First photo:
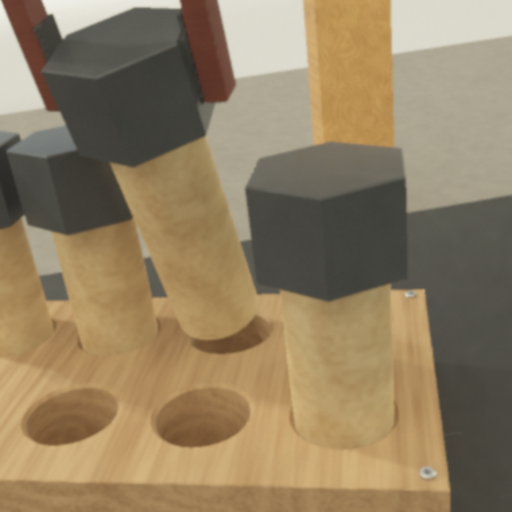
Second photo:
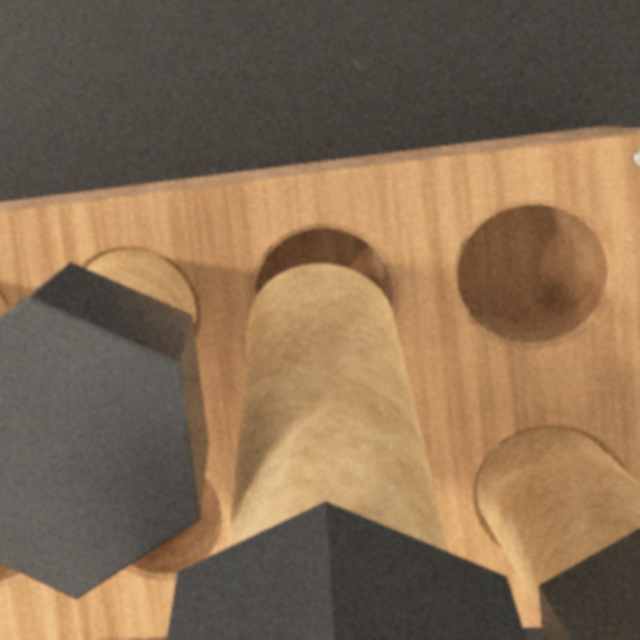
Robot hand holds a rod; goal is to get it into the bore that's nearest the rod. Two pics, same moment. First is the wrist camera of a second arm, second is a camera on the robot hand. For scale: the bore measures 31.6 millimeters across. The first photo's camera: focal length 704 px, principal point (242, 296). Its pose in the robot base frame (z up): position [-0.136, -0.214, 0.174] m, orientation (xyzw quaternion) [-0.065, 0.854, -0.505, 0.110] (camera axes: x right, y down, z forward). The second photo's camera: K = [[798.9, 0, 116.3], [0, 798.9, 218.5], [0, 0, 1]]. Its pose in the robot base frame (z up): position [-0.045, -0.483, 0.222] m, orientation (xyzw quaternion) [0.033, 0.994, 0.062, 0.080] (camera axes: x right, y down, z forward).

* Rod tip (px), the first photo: (218, 309)
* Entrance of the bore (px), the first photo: (230, 330)
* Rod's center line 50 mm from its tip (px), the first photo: (178, 203)
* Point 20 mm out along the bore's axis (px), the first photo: (223, 284)
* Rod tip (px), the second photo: (320, 327)
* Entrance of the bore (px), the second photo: (323, 296)
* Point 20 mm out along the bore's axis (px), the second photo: (332, 317)
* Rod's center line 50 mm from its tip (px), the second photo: (330, 483)
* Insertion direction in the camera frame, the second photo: [0.15, -0.13, 0.98]
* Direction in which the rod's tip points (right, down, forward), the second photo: [0.19, -0.39, 0.90]
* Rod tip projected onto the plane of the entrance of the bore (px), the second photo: (315, 314)
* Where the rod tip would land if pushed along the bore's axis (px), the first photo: (222, 335)
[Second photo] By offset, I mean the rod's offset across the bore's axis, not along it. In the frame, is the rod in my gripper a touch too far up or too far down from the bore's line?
down
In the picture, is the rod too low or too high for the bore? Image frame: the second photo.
It's too low in the picture.
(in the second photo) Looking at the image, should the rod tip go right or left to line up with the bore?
Right
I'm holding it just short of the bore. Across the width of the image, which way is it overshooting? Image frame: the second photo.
To the left.
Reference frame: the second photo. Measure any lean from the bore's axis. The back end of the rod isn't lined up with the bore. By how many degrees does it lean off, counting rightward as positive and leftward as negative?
-3°
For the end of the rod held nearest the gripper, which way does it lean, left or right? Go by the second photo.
left
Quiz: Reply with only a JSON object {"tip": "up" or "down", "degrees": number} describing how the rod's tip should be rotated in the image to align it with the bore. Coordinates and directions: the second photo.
{"tip": "down", "degrees": 16}
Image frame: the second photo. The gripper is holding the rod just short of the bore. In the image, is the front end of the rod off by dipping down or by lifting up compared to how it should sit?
up
